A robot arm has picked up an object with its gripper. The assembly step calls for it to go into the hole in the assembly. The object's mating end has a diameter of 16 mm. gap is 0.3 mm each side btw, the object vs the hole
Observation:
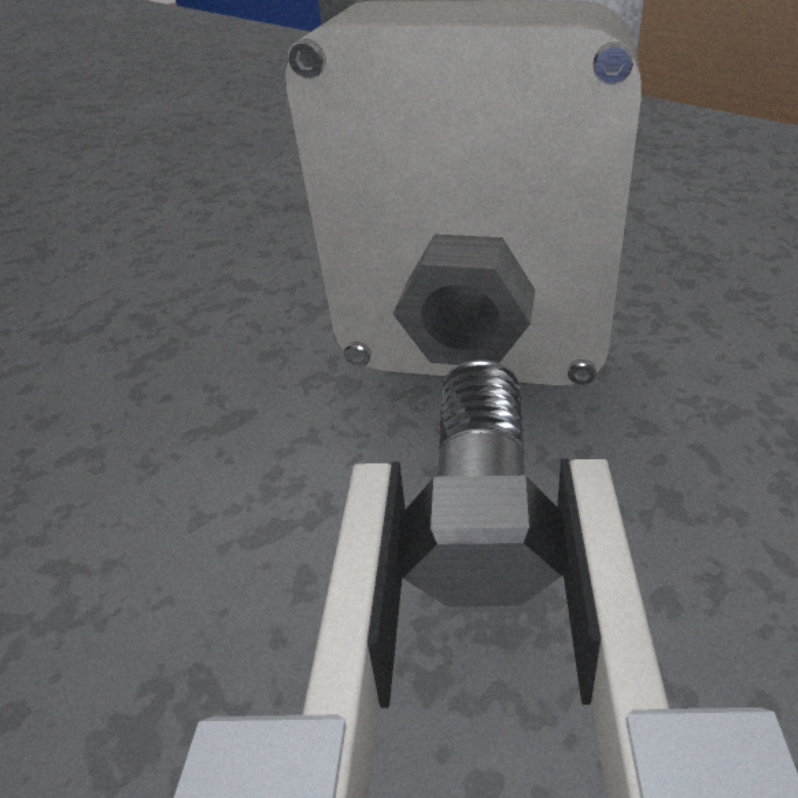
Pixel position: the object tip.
x=480, y=384
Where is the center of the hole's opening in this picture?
x=460, y=318
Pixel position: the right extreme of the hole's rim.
x=499, y=328
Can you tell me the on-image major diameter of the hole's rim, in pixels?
80 px
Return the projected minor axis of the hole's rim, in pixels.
64 px
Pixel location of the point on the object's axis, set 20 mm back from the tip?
x=481, y=467
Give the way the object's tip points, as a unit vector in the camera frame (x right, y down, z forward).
[0.00, -0.69, 0.72]
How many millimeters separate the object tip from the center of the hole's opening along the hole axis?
8.4 mm
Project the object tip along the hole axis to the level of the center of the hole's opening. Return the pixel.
x=486, y=358
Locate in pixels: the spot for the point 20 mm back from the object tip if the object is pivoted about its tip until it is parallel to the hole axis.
x=464, y=458
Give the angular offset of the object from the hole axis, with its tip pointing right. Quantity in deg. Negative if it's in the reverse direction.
-10
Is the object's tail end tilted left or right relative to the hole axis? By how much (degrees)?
right, 10 degrees
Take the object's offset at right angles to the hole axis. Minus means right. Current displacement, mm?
-7.4 mm
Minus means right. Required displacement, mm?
7.4 mm
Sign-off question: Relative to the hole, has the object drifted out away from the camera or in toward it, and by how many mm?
Out away from the camera, 8.5 mm
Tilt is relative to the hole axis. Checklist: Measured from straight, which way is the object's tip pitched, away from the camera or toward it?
The tip is pitched 5° toward the camera.
